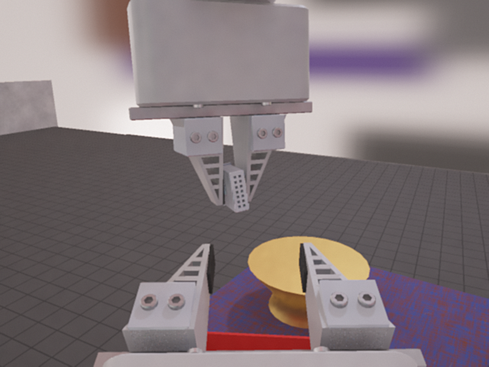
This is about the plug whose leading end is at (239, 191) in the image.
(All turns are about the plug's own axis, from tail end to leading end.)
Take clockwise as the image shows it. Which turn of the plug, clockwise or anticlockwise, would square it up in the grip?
Clockwise

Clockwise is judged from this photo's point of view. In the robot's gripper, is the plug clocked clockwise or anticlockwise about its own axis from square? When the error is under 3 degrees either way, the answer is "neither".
Anticlockwise

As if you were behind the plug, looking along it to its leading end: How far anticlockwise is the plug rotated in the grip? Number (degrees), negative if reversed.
-7

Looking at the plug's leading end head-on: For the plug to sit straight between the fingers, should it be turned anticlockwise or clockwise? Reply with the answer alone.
Clockwise
